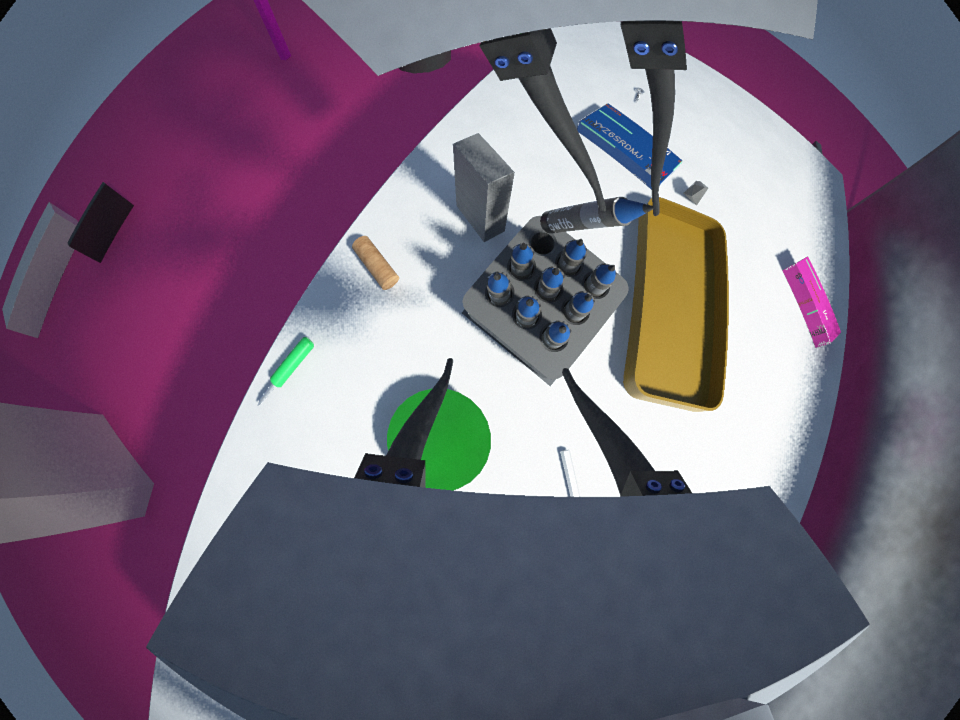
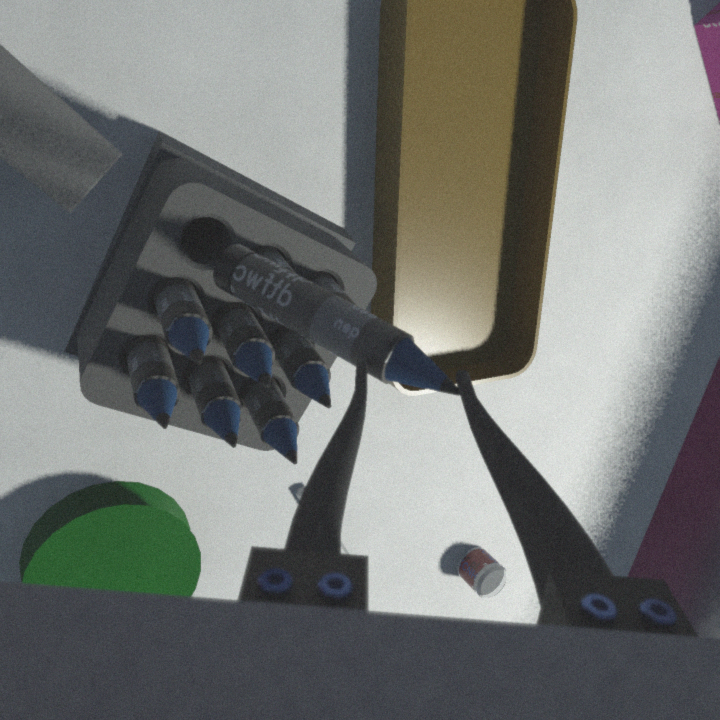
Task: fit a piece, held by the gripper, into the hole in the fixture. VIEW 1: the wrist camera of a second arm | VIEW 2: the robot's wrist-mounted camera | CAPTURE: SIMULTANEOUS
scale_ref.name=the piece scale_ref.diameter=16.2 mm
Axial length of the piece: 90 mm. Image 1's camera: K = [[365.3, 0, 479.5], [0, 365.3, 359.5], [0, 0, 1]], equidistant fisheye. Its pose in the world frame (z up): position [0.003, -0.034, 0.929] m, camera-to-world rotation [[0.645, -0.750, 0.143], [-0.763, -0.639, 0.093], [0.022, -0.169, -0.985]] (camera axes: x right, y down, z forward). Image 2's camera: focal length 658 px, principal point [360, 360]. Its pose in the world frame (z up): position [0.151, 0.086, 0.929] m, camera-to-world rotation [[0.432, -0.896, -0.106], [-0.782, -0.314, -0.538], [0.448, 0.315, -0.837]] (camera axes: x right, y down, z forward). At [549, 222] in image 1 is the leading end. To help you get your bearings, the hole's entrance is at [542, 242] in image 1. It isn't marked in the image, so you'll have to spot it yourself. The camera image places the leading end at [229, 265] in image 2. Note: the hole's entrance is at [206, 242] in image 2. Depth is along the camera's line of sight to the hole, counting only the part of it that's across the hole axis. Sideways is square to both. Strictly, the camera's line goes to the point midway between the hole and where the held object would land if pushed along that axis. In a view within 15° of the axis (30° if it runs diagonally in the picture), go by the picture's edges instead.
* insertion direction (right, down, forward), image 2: [-0.37, -0.46, 0.81]
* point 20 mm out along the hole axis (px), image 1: [544, 232]
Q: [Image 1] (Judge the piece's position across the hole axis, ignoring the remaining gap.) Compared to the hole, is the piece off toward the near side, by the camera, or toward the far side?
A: Toward the far side, 2.9 mm.
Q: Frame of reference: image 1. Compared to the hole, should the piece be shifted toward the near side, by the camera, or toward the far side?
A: Toward the near side, 2.9 mm.
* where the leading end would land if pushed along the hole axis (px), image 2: [210, 235]
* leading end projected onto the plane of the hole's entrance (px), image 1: [545, 239]
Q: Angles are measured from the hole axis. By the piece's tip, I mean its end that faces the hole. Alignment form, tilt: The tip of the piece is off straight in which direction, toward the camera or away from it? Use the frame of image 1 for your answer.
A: The tip is off straight by 8.2° away from the camera.
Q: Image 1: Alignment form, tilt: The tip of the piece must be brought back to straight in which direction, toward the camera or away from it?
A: The tip must be brought back 8.2° toward the camera.
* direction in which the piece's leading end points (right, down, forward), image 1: [-0.42, -0.21, 0.88]
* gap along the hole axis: 33.5 mm
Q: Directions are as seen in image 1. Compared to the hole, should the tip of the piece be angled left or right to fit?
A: Right.
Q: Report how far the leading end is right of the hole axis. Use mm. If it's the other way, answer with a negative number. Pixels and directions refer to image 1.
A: +1.3
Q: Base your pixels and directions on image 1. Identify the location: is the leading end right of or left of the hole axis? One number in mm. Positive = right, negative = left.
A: +1.3
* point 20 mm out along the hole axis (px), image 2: [217, 260]
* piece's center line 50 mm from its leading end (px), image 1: [598, 214]
